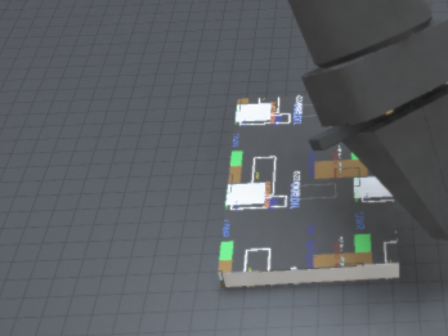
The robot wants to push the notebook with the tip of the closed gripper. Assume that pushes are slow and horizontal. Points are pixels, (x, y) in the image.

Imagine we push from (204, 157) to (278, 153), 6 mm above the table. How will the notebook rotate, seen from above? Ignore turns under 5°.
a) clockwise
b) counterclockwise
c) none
a
